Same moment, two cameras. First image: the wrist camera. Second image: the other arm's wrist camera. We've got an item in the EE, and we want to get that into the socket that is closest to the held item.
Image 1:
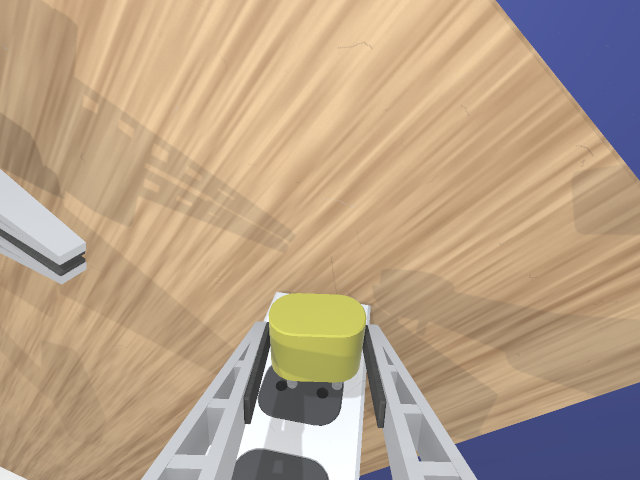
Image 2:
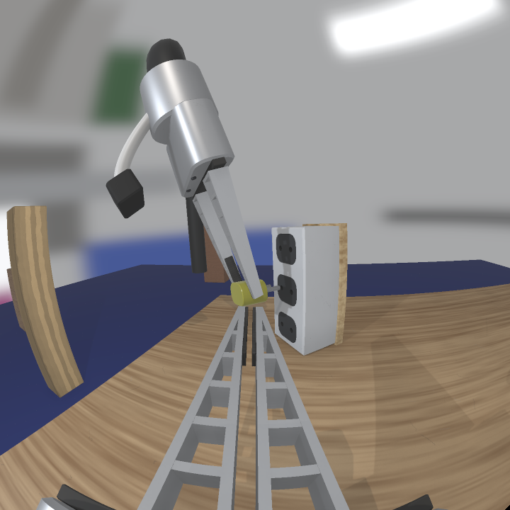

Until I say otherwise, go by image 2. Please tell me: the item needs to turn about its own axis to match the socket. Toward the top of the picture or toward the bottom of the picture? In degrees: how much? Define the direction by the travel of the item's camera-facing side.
9° down
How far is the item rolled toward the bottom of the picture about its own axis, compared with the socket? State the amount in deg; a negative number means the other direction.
-9
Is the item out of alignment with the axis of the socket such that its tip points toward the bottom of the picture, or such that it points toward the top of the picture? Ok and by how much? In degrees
1° up
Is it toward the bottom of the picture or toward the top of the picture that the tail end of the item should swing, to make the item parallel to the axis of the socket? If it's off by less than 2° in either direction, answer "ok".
ok
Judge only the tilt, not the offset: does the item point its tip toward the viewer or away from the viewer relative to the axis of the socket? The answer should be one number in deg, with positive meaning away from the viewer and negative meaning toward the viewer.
0
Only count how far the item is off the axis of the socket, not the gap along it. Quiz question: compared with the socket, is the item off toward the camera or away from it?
Away from it
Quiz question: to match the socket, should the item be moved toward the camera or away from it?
Toward it
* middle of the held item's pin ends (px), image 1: (314, 385)
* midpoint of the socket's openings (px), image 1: (301, 389)
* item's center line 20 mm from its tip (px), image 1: (315, 353)
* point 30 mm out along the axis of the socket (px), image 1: (302, 344)
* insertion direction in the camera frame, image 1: [-0.03, 0.85, 0.53]
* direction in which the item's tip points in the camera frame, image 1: [-0.04, 0.85, 0.52]
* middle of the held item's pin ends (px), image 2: (274, 286)
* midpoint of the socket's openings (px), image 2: (286, 289)
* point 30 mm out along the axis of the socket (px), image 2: (259, 295)
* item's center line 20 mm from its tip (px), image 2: (257, 290)
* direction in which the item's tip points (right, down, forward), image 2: [0.91, -0.11, 0.39]
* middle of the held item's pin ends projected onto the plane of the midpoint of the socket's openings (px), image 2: (283, 285)
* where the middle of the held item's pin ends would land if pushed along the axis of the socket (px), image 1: (314, 398)
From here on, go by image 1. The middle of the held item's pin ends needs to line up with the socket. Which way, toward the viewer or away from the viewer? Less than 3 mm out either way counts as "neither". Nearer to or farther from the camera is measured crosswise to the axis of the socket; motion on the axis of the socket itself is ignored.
away
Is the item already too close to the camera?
Yes
